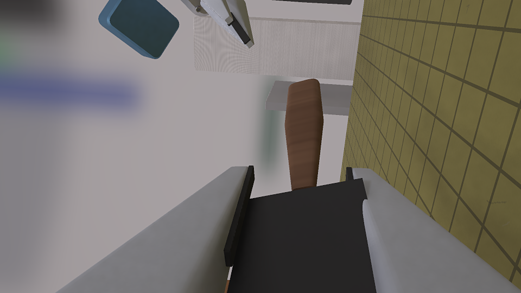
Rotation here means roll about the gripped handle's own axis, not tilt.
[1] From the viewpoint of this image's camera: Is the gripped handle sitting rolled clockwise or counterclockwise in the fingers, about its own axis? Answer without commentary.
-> counterclockwise
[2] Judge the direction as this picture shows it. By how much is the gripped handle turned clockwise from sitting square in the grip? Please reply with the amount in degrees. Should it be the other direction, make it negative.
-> -14
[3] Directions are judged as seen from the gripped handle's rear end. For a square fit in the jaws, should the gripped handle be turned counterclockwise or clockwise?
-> clockwise
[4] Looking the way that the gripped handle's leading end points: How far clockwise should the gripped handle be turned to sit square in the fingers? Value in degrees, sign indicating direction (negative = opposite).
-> 14
